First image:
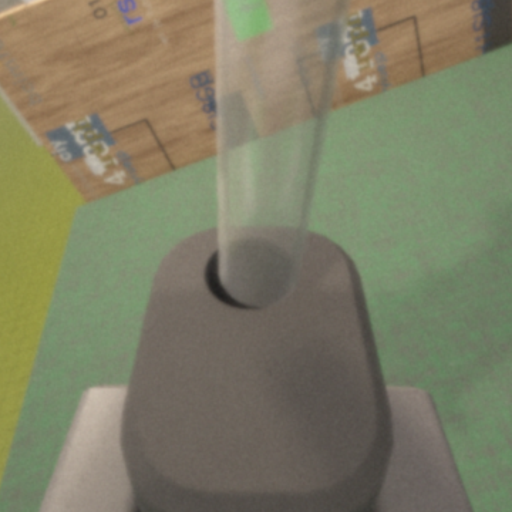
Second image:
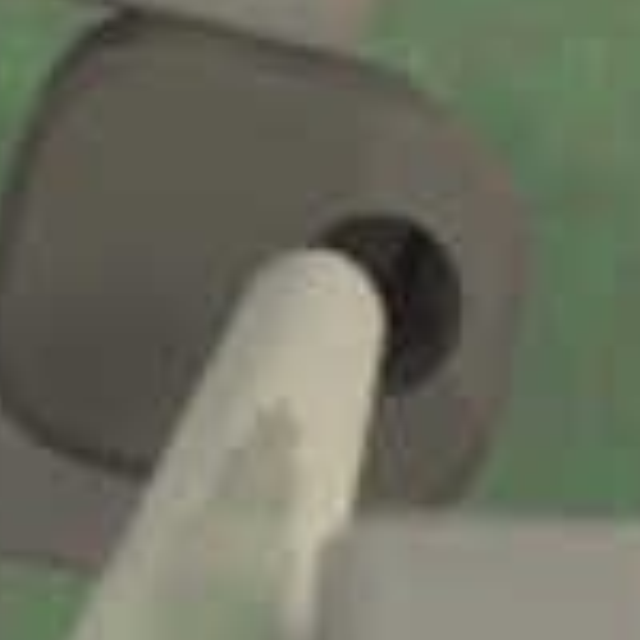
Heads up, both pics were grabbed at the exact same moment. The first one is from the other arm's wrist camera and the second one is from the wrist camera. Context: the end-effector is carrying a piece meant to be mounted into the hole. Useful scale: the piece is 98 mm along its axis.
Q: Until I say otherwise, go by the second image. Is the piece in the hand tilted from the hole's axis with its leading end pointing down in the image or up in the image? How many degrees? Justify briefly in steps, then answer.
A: Leading end at (311, 324)
30 mm back along its center line: (260, 477)
If it were straight, that would be at (359, 473)
The difference has a component of 5.2 px down in the image
At about 25.0 px/mm, that's 5.2 / 25.0 = 0.2 mm
Its back end leans asin(0.2 / 30) = 0° that way
So: 0°
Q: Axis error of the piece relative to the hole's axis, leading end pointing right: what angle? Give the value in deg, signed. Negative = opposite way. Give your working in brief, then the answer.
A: Leading end at (311, 324)
30 mm back along its center line: (260, 477)
If it were straight, that would be at (359, 473)
The difference has a component of 98.4 px left
At about 23.06 px/mm, that's 98.4 / 23.06 = 4.3 mm
Its back end leans asin(4.3 / 30) = 8° that way, so its leading end points right
So: +8
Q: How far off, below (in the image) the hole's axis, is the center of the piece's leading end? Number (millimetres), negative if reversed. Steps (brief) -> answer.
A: Leading end at (311, 324), hole at (376, 305)
Gap along the axis ≈ 4.8 mm
Pushed straight in, it lands at (306, 306)
Its miss has a component of 1.2 px down in the image
Scale that way ≈ 17.89 px/mm
Offset = 1.2 / 17.89 = 0.1 mm
So: +0.1
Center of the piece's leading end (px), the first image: (259, 270)
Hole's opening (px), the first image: (249, 271)
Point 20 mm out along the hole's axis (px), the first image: (247, 124)
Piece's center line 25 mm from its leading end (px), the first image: (277, 61)
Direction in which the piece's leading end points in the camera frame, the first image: [-0.04, 0.75, 0.66]
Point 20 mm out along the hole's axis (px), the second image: (415, 386)
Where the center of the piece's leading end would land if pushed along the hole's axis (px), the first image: (259, 300)
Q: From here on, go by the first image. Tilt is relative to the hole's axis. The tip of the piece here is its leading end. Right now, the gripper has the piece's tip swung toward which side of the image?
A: Left
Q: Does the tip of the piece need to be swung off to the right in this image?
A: Yes.
